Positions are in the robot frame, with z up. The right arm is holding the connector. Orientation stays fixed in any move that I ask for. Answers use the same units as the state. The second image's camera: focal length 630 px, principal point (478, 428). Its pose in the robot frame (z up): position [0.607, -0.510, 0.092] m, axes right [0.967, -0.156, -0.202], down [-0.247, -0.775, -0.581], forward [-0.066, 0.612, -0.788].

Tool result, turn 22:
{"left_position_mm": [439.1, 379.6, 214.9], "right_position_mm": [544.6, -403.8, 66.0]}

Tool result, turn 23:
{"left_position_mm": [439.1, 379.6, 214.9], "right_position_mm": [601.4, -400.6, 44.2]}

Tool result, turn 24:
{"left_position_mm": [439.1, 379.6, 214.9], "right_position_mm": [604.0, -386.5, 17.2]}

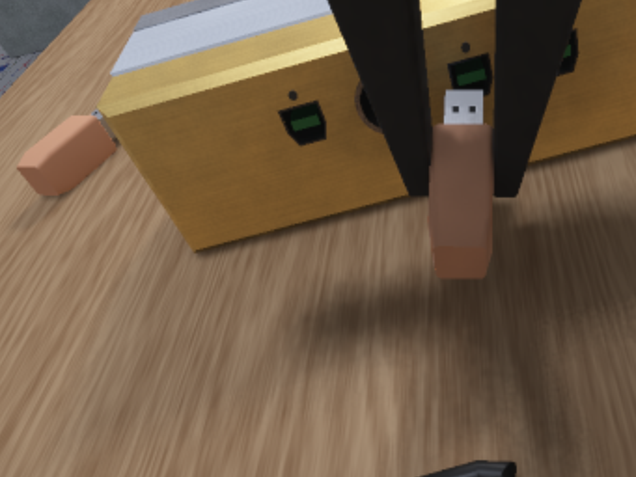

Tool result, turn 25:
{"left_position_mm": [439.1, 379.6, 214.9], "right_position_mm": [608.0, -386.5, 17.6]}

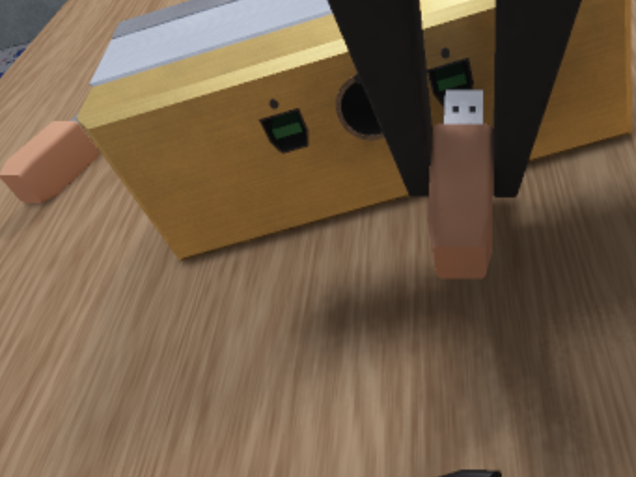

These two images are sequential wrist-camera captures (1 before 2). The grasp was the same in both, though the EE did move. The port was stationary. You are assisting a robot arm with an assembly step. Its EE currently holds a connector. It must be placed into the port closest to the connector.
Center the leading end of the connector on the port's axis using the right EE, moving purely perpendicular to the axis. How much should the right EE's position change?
[-1.4, 0.0, 0.2]
